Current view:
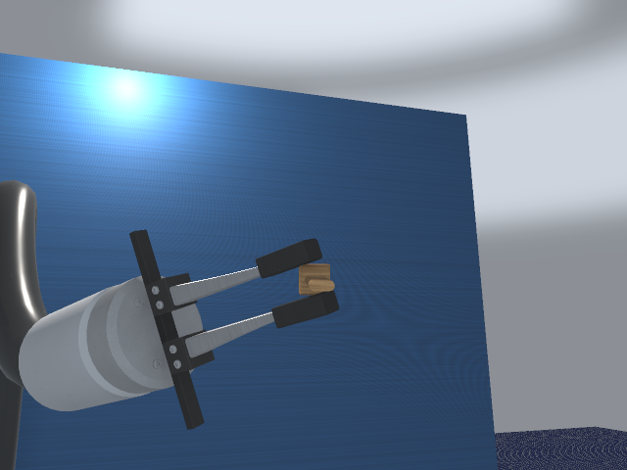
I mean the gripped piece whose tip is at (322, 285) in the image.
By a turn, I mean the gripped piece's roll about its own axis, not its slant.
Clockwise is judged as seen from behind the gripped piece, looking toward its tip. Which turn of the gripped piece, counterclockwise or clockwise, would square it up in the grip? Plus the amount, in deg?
18° clockwise

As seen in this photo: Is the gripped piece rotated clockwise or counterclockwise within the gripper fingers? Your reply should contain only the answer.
clockwise

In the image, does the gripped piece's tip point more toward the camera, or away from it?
toward
